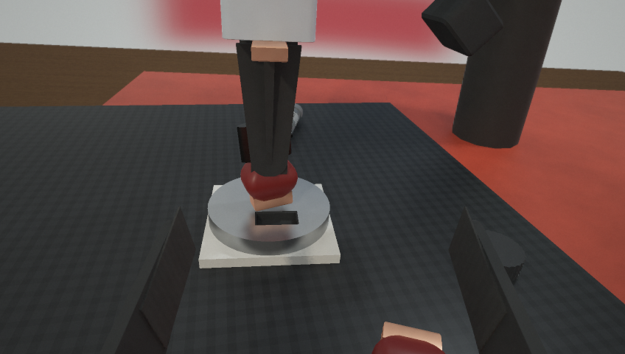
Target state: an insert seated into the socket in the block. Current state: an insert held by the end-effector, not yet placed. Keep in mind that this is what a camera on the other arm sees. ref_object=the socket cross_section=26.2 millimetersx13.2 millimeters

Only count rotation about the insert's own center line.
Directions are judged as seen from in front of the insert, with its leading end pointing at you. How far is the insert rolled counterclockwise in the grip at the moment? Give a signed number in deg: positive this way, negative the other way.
-16
